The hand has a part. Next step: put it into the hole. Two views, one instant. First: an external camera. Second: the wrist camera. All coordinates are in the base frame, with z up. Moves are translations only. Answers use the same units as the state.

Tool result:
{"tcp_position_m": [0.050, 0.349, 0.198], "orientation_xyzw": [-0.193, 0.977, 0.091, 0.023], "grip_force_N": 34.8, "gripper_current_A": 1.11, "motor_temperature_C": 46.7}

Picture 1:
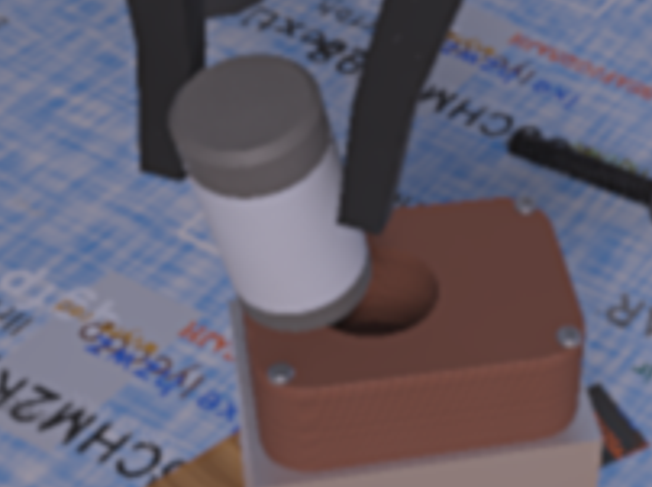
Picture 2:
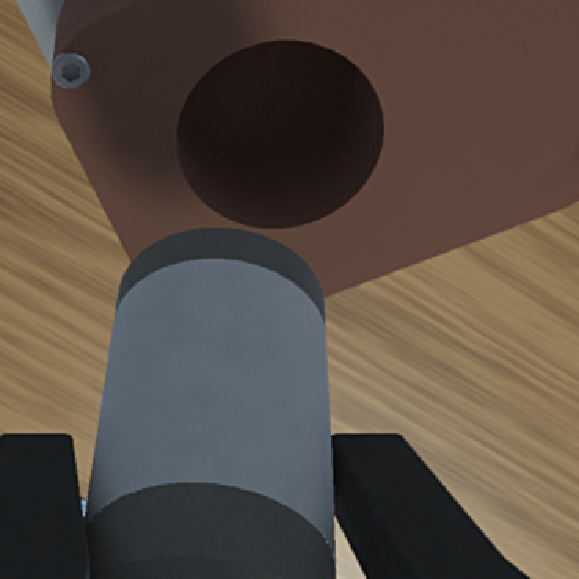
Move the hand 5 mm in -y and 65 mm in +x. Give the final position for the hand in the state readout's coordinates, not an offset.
[0.115, 0.344, 0.198]
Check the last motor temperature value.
46.7 C
